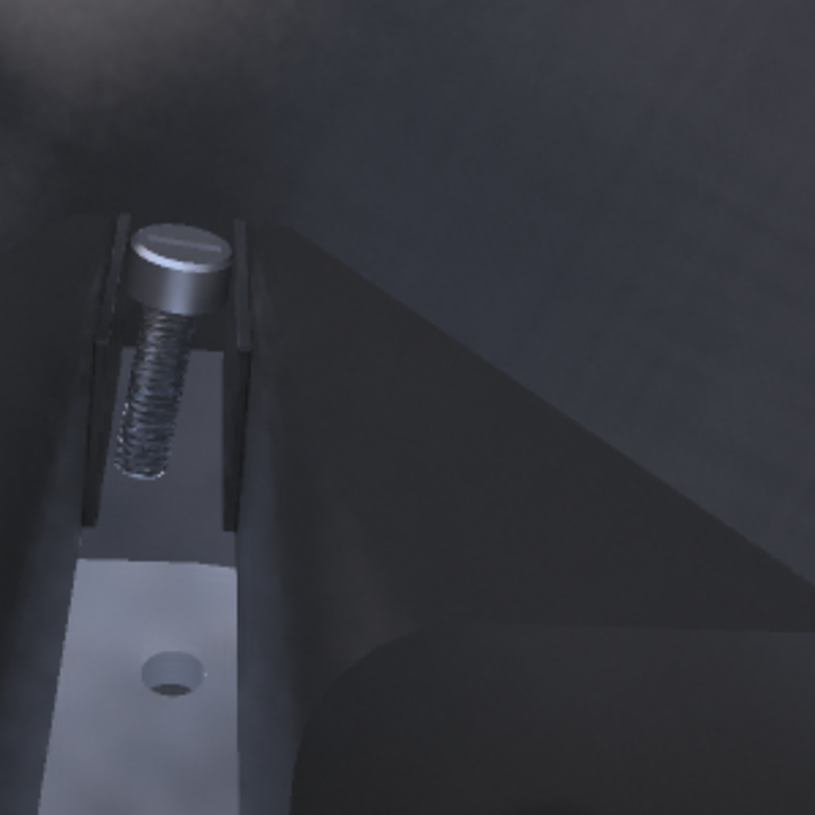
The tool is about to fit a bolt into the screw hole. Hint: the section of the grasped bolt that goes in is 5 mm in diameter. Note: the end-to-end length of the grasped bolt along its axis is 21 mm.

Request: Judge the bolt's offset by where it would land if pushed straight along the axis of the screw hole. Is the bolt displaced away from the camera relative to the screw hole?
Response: Yes
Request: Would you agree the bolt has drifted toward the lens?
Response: No
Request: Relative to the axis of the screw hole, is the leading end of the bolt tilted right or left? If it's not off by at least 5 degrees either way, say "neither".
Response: Left
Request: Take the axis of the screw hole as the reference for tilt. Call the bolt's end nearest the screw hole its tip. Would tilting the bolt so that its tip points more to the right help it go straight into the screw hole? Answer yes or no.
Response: yes
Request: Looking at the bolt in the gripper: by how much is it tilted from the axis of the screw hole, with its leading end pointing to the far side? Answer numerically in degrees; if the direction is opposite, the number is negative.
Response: 0
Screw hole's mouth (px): (172, 673)
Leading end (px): (140, 464)
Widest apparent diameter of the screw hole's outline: 64 px
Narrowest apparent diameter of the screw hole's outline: 45 px
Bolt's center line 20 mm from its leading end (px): (181, 256)
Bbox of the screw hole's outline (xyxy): [140, 651, 204, 695]
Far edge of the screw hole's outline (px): (174, 650)
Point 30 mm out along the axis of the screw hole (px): (197, 357)
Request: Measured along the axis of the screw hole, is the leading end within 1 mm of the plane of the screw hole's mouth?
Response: No
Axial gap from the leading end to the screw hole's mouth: 0.018 m
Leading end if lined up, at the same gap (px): (186, 491)
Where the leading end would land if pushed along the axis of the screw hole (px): (128, 641)
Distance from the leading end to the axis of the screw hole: 0.006 m
